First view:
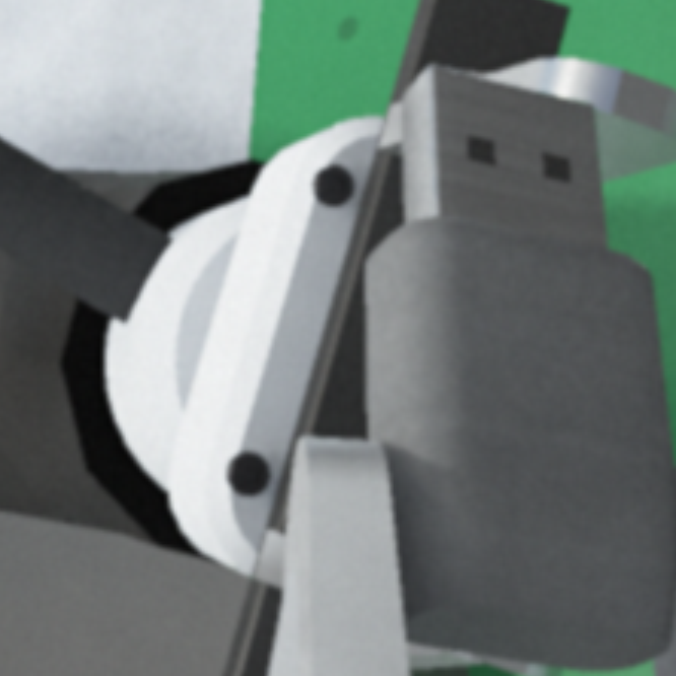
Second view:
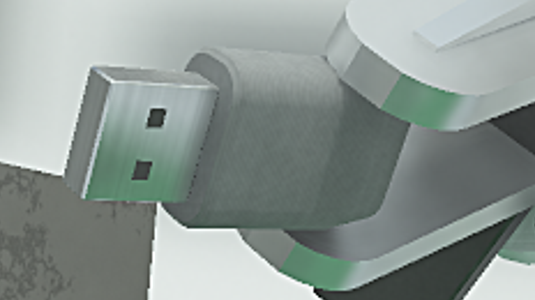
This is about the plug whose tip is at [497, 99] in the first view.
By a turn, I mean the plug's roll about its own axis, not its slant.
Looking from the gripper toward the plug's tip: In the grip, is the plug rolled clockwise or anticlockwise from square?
clockwise
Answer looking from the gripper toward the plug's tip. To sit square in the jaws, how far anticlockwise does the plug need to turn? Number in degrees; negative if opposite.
17
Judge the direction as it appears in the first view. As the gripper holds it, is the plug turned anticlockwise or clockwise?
clockwise
